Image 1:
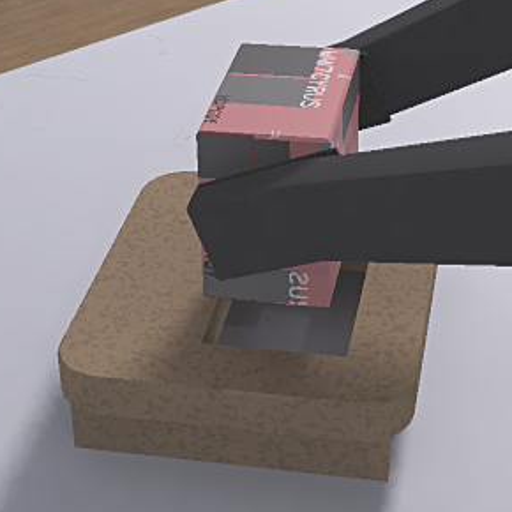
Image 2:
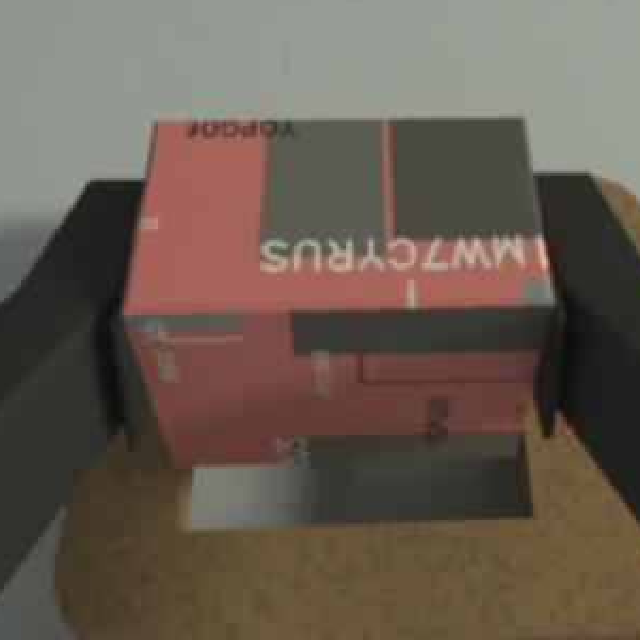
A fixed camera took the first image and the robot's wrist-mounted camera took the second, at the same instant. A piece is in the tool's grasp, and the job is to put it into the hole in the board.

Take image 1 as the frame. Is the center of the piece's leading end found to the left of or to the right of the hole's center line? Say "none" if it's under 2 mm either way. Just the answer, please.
none
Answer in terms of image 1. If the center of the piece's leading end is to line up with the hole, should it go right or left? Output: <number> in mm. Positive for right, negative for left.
1.5
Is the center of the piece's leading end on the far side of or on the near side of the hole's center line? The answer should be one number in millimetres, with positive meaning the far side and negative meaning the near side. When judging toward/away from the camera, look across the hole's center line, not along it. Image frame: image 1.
-0.8
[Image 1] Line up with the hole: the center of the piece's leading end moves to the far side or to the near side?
far side
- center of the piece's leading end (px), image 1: (284, 249)
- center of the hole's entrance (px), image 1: (292, 287)
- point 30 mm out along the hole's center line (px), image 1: (291, 144)
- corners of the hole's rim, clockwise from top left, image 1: (245, 227), (374, 237), (346, 357), (201, 343)
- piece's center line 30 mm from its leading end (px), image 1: (282, 100)
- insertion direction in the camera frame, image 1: [0.03, 0.85, 0.52]
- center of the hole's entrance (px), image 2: (356, 417)
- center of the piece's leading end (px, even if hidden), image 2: (347, 372)
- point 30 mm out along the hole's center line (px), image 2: (353, 282)
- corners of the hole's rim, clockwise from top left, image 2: (198, 328), (510, 321), (535, 518), (175, 530)
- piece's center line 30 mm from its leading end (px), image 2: (341, 218)
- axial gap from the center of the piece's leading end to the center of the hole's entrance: 8.9 mm
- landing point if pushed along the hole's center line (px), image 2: (348, 407)
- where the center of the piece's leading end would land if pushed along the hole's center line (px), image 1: (284, 290)
